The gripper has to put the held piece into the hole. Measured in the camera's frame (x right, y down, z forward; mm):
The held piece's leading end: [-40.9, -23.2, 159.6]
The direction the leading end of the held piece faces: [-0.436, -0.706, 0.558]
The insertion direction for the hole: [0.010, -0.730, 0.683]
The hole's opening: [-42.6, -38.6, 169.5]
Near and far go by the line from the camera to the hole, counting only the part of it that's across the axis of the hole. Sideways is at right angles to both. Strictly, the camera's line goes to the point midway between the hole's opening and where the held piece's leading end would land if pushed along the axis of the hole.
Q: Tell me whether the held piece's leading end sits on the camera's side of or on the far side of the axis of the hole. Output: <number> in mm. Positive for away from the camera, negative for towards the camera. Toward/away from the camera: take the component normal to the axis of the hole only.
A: 2.3
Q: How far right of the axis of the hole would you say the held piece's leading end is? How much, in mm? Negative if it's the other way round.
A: 3.0
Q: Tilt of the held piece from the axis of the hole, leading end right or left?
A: Left
